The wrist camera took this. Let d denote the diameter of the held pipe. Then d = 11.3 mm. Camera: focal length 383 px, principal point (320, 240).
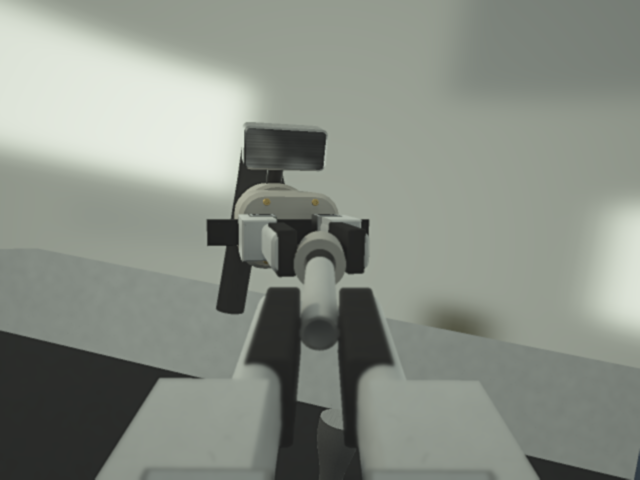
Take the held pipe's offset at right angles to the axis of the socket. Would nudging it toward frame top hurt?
Yes
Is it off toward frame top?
Yes
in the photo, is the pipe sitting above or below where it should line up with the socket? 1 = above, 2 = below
1
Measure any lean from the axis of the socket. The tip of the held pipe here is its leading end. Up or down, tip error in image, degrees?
Up 8°
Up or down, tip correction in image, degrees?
Down 8°
